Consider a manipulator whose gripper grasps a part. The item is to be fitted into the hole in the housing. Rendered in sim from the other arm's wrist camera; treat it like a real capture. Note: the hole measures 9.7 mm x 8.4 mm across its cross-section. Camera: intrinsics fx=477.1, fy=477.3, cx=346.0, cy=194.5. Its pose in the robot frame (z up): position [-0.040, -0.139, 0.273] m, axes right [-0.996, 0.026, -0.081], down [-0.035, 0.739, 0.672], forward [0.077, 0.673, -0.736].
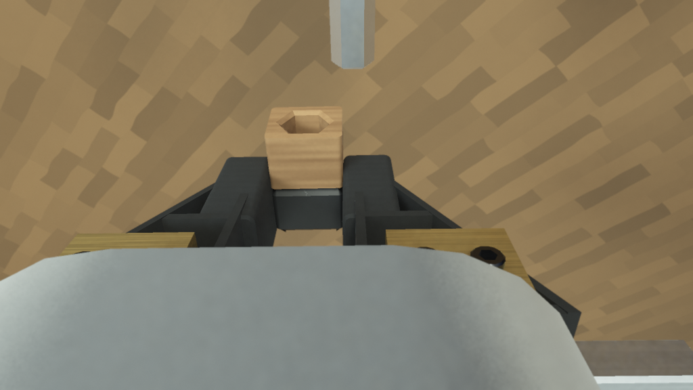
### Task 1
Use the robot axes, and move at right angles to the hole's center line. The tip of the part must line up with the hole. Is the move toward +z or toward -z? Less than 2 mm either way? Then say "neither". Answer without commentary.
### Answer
+z
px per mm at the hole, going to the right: 5.1
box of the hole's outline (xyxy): [281, 111, 328, 131]
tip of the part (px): (352, 63)
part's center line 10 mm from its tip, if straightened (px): (352, 13)
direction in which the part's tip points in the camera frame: [0.02, 0.81, 0.59]

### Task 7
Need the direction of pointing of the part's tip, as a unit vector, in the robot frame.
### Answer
[0.00, 0.99, 0.11]
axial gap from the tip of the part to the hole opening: 7 mm
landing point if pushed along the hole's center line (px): (353, 96)
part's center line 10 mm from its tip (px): (352, 13)

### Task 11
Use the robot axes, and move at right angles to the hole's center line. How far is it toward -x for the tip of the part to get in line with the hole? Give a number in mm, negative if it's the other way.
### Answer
-9

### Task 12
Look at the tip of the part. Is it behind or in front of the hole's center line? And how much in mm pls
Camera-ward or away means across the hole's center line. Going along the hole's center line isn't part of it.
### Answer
behind, 11 mm

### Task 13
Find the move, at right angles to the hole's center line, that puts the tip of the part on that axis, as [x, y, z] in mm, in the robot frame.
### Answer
[8.7, -1.3, 12.0]

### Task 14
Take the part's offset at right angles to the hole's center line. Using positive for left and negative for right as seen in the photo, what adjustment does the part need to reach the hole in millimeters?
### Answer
+10 mm

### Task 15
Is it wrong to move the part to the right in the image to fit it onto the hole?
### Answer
Yes
